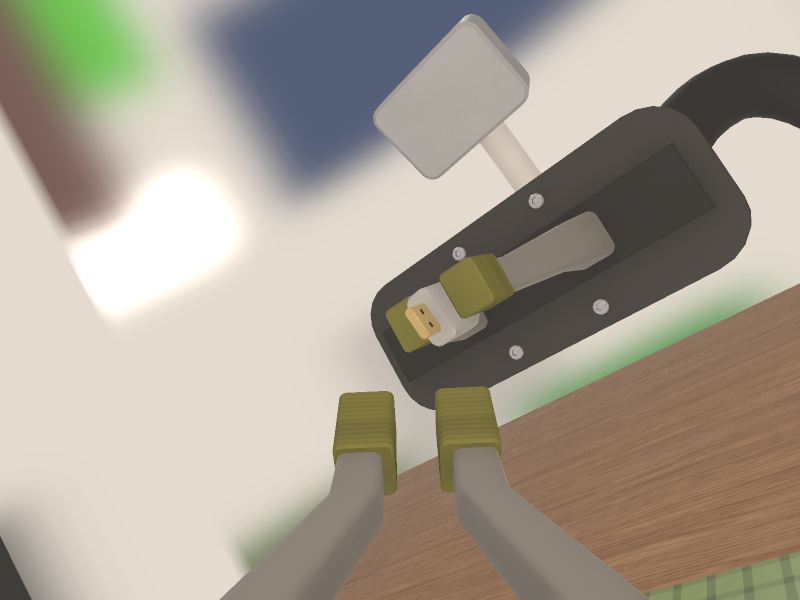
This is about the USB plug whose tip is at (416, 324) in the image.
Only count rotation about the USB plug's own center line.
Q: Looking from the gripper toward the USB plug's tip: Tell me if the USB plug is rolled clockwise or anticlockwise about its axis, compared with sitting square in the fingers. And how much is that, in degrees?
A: clockwise, 5°
